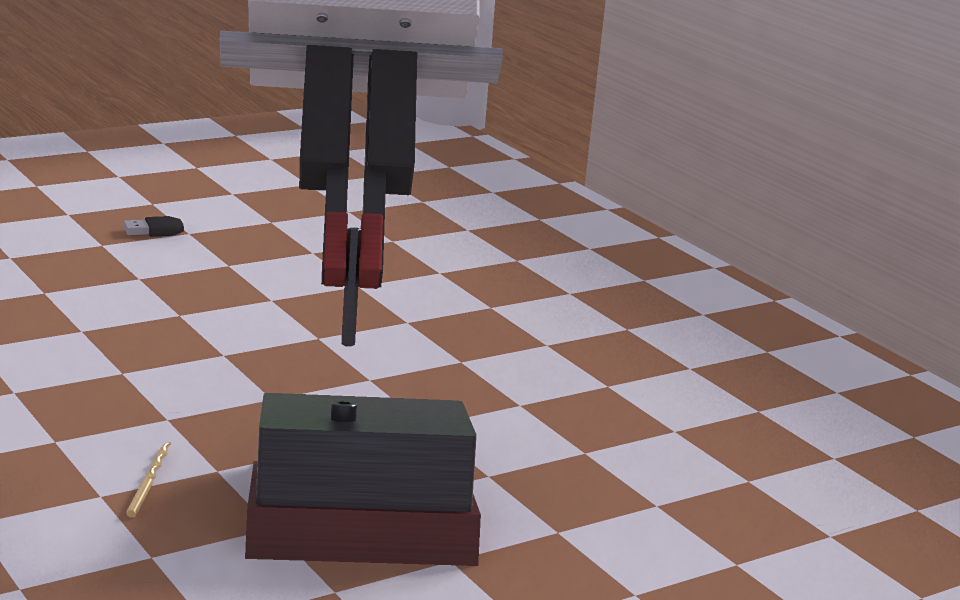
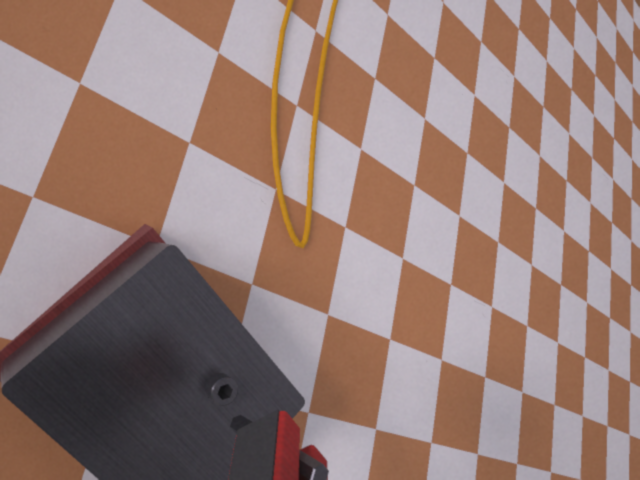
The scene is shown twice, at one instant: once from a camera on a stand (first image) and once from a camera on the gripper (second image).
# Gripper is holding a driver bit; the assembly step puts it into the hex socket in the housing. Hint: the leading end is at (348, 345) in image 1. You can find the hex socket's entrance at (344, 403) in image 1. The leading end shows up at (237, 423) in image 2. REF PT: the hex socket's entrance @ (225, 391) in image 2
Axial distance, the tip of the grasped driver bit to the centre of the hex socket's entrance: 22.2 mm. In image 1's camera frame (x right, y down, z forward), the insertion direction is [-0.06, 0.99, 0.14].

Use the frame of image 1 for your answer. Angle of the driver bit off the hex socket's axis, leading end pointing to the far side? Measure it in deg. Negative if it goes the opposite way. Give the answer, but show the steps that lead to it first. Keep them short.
If it were straight, the driver bit would be seen about 80° from end-on
It's seen about 76° from end-on
Its rear end leans 80 - 76 = 4° to the near side, so its leading end points to the far side
=> 4
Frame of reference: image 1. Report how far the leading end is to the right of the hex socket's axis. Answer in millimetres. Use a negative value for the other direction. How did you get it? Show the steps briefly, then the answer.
Leading end at (348, 345), hex socket at (344, 403)
Gap along the axis ≈ 22.2 mm
Pushed straight in, it lands at (345, 400)
Its miss has a component of 0.9 px right
Scale that way ≈ 2.54 px/mm
Offset = 0.9 / 2.54 = 0.4 mm
=> 0.4
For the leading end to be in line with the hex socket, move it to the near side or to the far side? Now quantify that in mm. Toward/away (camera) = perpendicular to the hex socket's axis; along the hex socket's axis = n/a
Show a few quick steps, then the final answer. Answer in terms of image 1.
Image 1: leading end at (348, 345), hex socket at (344, 403)
Image 2: leading end at (237, 423), hex socket at (225, 391)
Let g be the gap along the axis, d the offset away from image 1's camera, and s the offset to the right in image 1
s ≈ 0.3 mm
In image 1 it looks 22.8 mm out along the axis: 0.98 g + 0.2 d = 22.8
In image 2 it looks 5.0 mm across the axis (down is positive): 0.99 d - 0.17 s = 5.0
Solving: g = 22.2 mm, d = 5.1 mm
=> near side, 5.1 mm
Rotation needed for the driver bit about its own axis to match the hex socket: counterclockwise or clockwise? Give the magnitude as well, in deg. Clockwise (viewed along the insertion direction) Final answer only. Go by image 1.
counterclockwise, 1°
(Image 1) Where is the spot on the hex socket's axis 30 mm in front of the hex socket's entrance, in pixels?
(348, 327)
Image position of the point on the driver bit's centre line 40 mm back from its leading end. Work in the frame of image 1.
(353, 245)
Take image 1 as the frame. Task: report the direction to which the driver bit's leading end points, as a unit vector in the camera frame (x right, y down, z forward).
[-0.07, 0.98, 0.21]
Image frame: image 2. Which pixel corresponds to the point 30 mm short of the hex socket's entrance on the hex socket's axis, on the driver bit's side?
(260, 419)
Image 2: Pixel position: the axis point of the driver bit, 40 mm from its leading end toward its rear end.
(305, 466)
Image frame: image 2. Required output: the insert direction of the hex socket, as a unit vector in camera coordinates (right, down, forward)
[-0.51, -0.04, 0.86]
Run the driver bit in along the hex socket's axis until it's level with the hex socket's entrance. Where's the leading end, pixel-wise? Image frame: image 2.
(213, 402)
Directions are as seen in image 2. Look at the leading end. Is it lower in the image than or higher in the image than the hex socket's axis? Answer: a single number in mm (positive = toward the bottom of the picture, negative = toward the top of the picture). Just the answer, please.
2.9
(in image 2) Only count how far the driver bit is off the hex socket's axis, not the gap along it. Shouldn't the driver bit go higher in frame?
Yes
